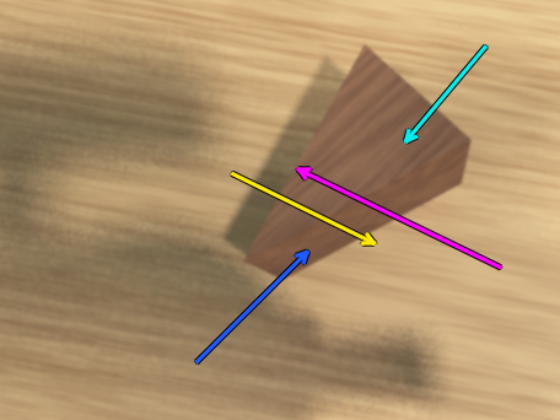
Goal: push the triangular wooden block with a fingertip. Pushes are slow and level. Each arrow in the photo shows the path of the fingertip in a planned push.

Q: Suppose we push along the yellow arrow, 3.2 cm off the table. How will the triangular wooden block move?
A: It slides, and turns counterclockwise by about 55° (seen from above).

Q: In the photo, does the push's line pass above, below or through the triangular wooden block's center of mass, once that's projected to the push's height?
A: Below it

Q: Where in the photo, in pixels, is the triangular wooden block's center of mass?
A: (369, 169)

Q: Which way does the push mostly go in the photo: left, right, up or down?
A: right

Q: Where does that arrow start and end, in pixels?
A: From (232, 173) to (373, 243)
